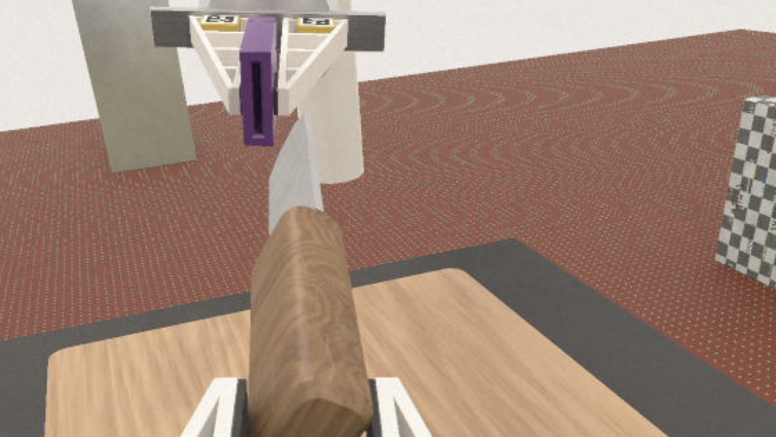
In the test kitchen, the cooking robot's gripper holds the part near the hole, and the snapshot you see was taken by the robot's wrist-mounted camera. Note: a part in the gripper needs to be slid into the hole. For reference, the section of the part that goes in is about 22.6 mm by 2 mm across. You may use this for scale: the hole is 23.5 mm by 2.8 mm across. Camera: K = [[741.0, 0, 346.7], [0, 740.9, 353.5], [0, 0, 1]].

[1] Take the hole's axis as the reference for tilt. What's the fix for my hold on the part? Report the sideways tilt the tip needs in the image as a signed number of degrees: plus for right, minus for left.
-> 2°
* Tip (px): (288, 139)
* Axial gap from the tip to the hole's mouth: 26.9 mm
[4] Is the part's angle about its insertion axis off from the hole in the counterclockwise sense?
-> No.
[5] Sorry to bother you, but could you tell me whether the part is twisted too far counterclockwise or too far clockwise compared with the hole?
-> Clockwise
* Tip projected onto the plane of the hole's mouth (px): (289, 111)
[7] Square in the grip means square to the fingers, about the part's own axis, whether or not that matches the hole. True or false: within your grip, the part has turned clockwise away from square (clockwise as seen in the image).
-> True
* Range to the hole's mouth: 26.0 cm
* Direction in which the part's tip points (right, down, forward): [-0.09, -0.59, 0.80]
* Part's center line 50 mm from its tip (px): (293, 209)
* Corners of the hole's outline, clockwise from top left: (251, 63), (260, 63), (262, 135), (254, 135)
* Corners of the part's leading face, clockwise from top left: (294, 123), (297, 124), (282, 154), (279, 153)
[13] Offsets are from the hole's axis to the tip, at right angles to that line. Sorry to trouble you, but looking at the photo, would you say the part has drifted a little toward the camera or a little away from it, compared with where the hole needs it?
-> away
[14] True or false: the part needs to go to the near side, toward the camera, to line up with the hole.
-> True
